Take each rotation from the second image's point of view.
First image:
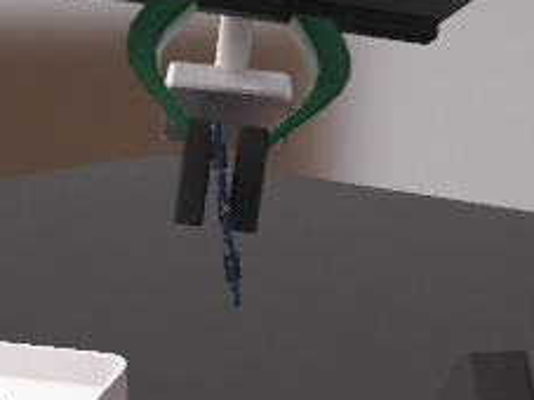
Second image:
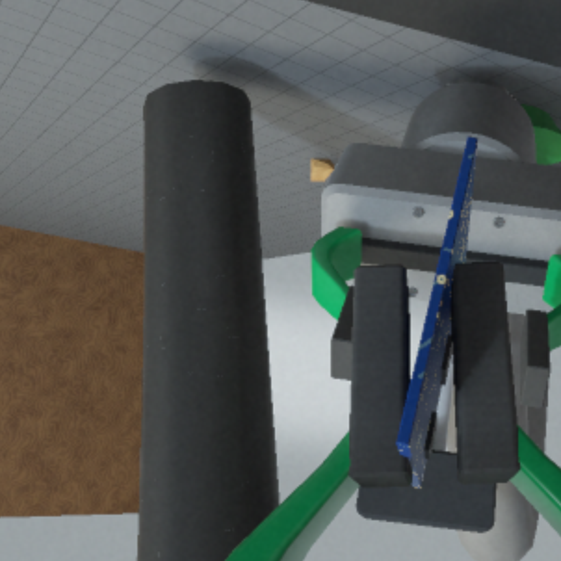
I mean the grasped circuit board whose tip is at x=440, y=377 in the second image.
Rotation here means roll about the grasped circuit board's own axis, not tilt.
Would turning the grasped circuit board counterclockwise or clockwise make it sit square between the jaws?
Counterclockwise

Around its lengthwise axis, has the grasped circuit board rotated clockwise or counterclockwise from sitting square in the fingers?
Clockwise
